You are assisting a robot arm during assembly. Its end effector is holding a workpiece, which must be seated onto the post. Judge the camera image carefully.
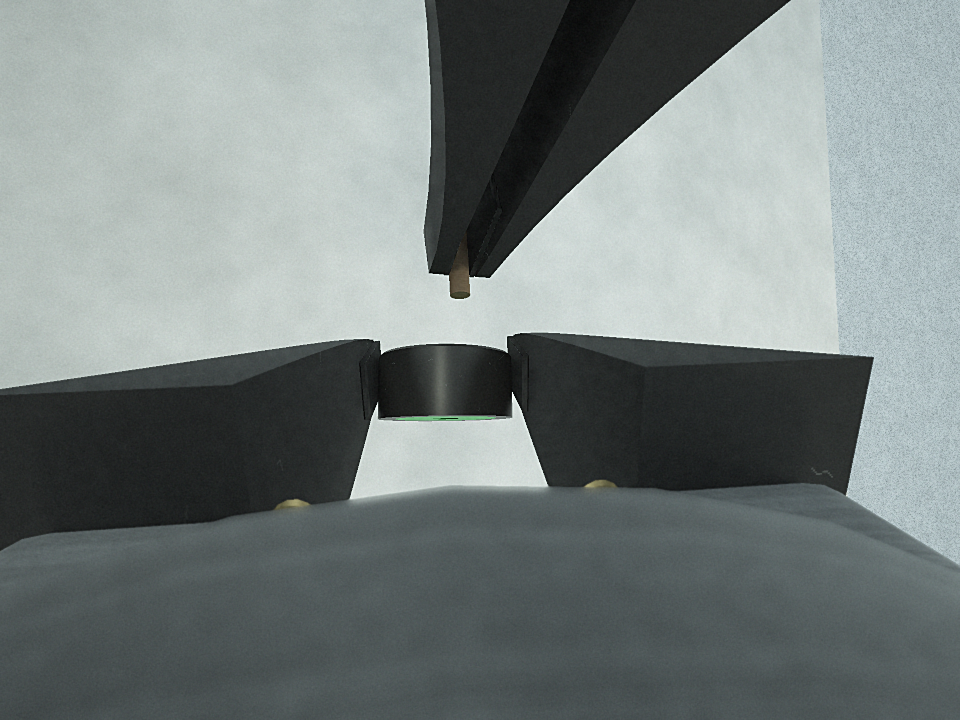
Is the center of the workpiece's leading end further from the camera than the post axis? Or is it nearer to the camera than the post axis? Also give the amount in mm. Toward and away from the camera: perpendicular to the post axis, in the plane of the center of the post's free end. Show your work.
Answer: Leading end at (445, 356), post at (460, 295)
Gap along the axis ≈ 17.8 mm
Pushed straight on, it lands at (443, 306)
Its miss has a component of 10.7 px further from the camera
Scale that way ≈ 1.09 px/mm
Offset = 10.7 / 1.09 = 9.8 mm
Answer: 9.8 mm further
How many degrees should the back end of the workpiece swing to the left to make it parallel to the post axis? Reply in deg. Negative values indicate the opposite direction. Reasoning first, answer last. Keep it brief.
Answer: Leading end at (445, 356)
20 mm back along its center line: (446, 416)
If it were straight, that would be at (448, 416)
The difference has a component of 2.4 px to the left
At about 3.08 px/mm, that's 2.4 / 3.08 = 0.8 mm
Its back end leans asin(0.8 / 20) = 2° that way, so its leading end points to the right
Answer: -2
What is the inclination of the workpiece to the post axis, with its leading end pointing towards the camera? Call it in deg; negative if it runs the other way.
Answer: 4
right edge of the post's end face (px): (470, 295)
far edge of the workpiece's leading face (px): (447, 366)
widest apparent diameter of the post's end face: 20 px
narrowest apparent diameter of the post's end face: 8 px
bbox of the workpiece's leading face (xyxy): [379, 343, 510, 366]
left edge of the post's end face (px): (449, 295)
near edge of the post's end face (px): (460, 291)
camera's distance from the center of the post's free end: 14.4 cm
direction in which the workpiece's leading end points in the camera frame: [-0.02, -0.98, 0.18]
